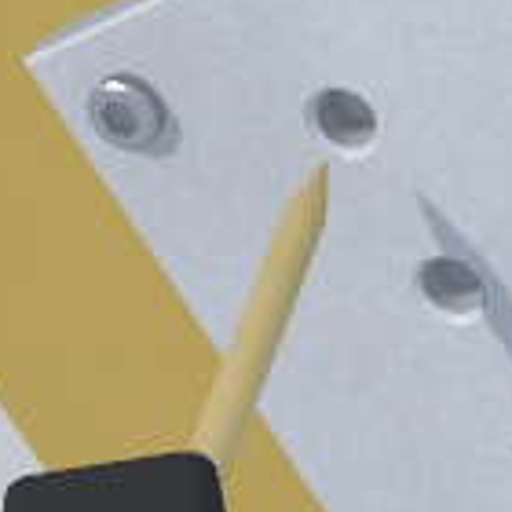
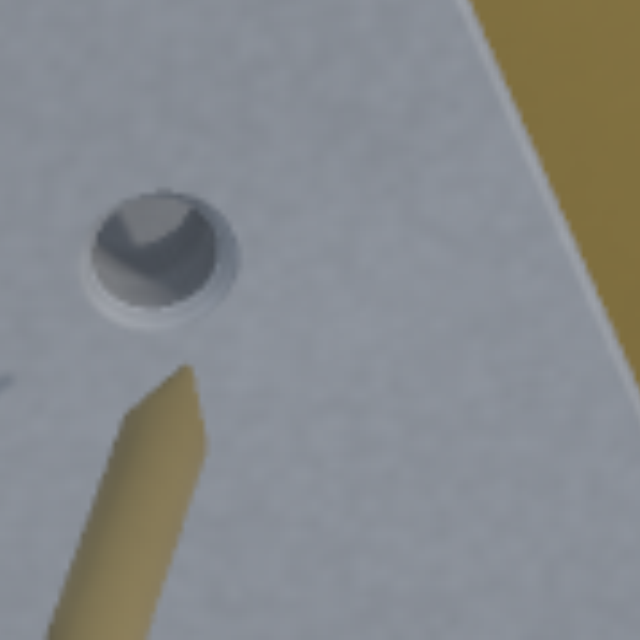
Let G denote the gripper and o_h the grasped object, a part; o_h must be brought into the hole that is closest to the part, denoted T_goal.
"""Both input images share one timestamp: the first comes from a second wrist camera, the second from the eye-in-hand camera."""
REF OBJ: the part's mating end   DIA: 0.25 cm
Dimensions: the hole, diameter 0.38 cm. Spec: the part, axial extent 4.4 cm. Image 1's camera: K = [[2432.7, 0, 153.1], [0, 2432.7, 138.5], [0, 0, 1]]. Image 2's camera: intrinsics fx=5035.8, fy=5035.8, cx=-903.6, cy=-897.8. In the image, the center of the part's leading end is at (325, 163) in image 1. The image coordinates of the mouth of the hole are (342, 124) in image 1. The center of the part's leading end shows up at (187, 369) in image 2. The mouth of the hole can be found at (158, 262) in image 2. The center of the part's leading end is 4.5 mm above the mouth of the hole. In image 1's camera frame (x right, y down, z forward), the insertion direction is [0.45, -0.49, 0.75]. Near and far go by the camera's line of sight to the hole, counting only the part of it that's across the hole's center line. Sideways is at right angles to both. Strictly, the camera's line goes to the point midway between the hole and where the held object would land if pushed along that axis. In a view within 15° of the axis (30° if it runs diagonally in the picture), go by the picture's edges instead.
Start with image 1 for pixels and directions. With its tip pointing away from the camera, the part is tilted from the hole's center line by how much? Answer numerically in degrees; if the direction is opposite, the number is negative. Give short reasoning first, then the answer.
If it were straight, the part would be seen about 40° from end-on
It's seen about 57° from end-on
Its back end leans 57 - 40 = 17° farther from the camera, so its tip points closer to the camera
Answer: -17
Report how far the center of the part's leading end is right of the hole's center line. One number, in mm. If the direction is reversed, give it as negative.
0.6
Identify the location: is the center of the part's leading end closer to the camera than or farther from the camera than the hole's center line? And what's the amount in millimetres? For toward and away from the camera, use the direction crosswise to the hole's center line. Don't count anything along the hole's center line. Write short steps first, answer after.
Image 1: tip at (325, 163), hole at (342, 124)
Image 2: tip at (187, 369), hole at (158, 262)
Let g be the gap along the axis, d the offset away from image 1's camera, and s the offset to the right in image 1
s ≈ 0.6 mm
In image 1 it looks 2.3 mm out along the axis: 0.62 g + 0.78 d = 2.3
In image 2 it looks 3.1 mm out along the axis: 0.55 g - 0.73 d + 0.4 s = 3.1
Solving: g = 4.4 mm, d = -0.6 mm
Answer: 0.6 mm closer
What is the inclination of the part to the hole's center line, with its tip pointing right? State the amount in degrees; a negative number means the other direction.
-14
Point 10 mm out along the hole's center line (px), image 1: (271, 212)
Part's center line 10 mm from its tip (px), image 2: (121, 562)
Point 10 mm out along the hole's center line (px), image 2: (227, 453)
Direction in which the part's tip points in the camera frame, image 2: [0.37, -0.31, 0.88]
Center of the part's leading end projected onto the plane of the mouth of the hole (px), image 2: (157, 287)
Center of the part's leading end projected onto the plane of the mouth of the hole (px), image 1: (355, 124)
